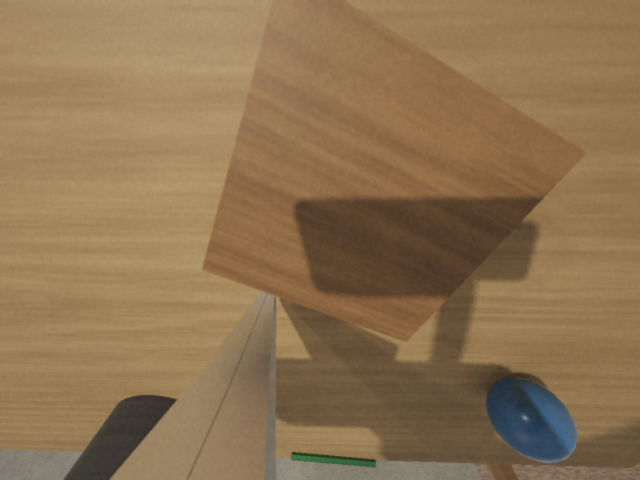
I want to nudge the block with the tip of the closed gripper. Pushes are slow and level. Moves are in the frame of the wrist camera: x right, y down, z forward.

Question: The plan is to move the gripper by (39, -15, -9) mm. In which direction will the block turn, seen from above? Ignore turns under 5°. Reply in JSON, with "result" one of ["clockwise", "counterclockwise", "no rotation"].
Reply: {"result": "counterclockwise"}
